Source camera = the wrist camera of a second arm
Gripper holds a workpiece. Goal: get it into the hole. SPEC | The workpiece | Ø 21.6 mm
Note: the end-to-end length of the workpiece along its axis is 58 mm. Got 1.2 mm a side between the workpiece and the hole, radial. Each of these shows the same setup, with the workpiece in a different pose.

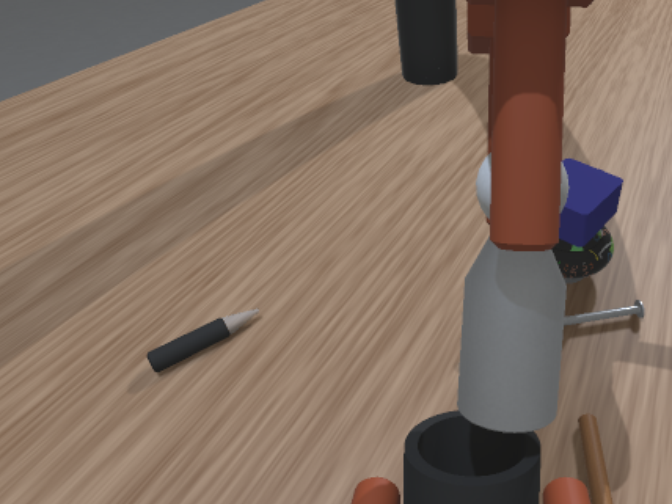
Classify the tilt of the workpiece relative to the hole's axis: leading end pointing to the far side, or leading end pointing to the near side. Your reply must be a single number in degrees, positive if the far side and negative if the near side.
-1

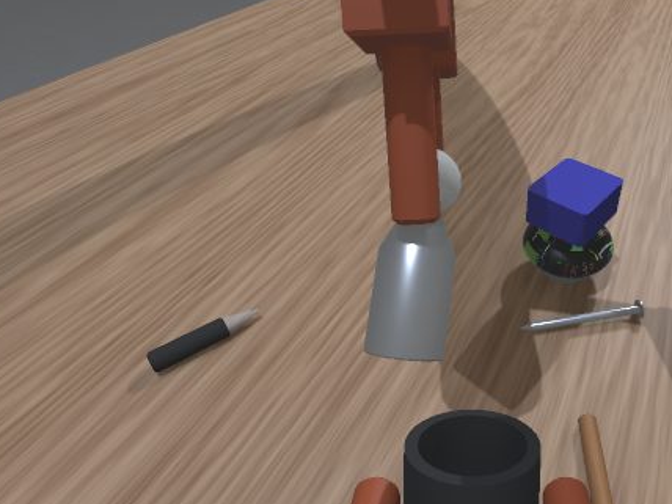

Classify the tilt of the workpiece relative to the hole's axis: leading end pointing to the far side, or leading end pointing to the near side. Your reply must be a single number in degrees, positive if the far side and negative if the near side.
-15

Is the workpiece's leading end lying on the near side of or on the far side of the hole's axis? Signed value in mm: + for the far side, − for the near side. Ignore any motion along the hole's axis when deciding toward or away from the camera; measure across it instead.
+27.8

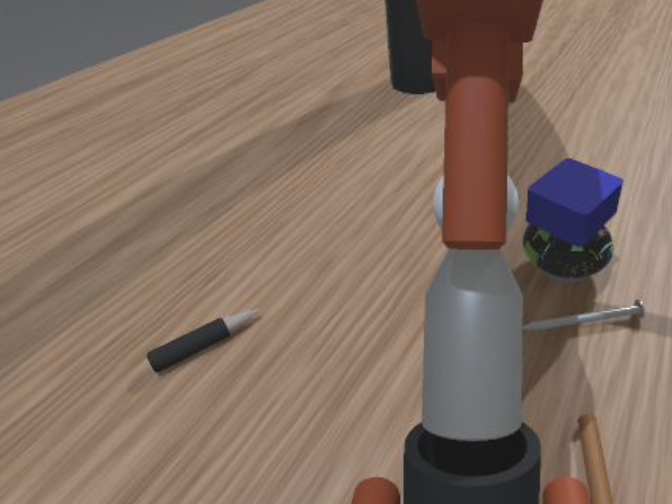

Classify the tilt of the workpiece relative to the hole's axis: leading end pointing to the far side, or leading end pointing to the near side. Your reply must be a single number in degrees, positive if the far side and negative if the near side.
-11

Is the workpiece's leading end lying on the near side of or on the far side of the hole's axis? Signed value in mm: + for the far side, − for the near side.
-0.1

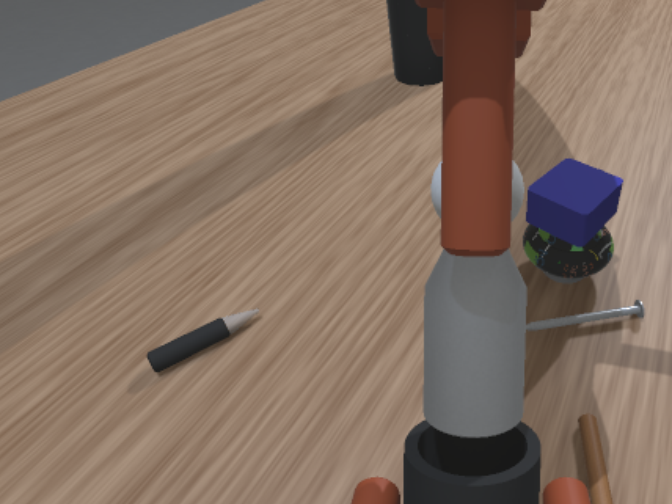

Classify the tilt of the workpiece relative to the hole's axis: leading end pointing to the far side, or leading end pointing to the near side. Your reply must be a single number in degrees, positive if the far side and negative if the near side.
0

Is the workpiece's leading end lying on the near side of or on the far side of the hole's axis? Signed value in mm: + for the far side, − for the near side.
0.0

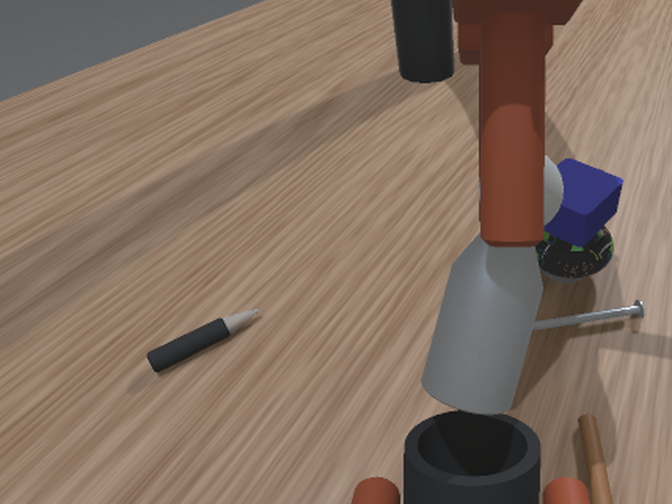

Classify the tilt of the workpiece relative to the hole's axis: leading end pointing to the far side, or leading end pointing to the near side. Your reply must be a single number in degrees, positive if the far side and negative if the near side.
-4

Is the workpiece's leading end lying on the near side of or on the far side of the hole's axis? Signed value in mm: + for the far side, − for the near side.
+6.7

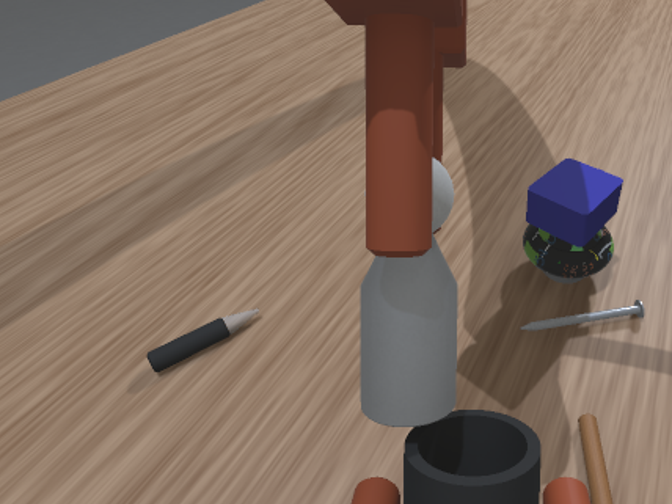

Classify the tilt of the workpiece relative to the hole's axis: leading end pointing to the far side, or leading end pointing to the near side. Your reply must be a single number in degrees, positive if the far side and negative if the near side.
0

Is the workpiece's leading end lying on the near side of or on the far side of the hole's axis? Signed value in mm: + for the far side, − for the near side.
+7.5

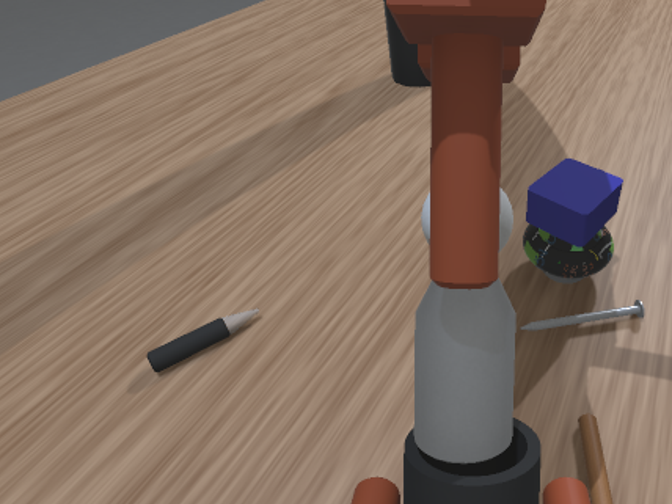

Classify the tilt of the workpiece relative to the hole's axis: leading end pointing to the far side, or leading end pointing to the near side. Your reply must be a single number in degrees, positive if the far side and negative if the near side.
0

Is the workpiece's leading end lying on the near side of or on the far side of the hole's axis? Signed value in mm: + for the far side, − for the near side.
+1.3

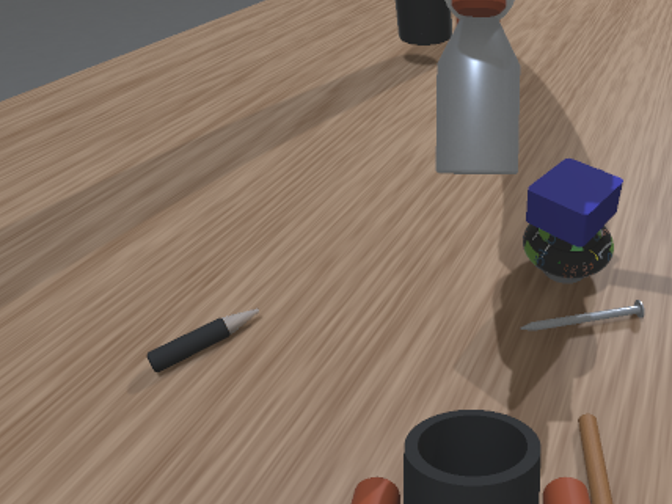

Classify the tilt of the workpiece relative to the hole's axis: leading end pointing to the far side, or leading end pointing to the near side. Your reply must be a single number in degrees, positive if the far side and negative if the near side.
-3

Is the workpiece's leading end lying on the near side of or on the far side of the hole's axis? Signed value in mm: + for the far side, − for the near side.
+28.3
